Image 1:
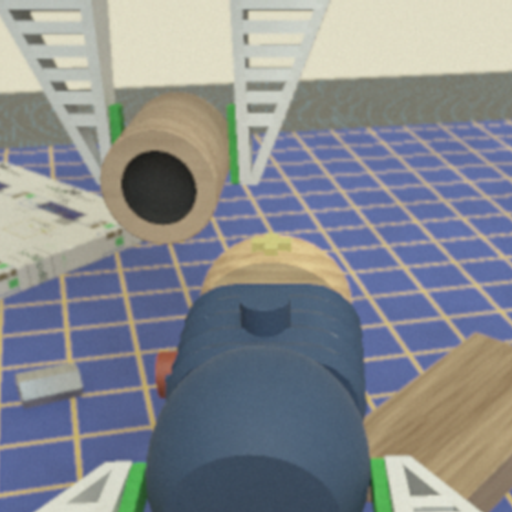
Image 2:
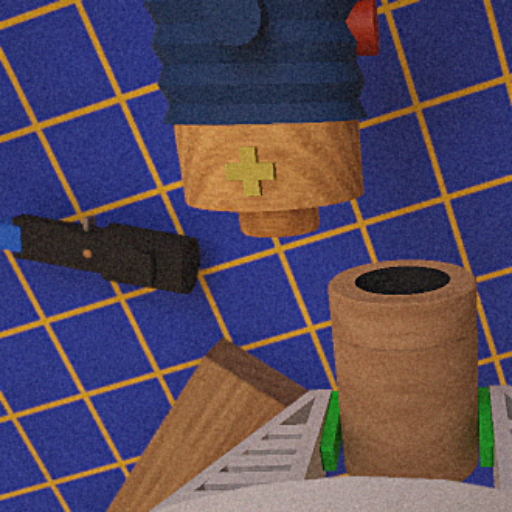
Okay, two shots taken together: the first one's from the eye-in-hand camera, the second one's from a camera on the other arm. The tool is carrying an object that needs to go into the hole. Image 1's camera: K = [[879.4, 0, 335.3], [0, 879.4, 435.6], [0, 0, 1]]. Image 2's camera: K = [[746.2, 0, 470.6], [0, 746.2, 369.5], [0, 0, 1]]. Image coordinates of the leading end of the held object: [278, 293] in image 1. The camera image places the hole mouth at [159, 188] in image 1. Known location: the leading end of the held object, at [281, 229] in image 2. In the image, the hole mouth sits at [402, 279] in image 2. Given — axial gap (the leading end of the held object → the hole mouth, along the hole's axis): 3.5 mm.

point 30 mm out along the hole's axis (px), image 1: [131, 239]
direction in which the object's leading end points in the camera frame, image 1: [-0.01, -0.57, 0.82]
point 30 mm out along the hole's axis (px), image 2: [392, 86]
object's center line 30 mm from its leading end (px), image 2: [261, 58]
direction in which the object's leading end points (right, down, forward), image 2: [0.02, 0.92, 0.38]
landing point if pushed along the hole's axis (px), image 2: [283, 247]
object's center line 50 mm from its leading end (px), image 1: [264, 420]
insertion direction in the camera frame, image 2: [0.01, 0.91, 0.41]

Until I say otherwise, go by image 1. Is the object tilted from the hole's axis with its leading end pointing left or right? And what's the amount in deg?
left, 1°

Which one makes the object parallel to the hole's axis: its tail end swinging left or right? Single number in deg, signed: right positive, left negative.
-1
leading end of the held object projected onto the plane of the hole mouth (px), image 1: [278, 287]

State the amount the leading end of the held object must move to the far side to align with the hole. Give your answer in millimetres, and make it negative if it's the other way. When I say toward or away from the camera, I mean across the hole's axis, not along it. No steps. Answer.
-12.6

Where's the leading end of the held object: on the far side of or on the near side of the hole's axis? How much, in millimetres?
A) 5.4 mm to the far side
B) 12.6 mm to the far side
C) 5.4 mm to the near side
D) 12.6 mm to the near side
B

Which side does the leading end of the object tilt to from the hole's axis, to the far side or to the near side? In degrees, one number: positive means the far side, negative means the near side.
-2

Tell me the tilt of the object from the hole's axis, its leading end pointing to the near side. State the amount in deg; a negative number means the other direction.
2
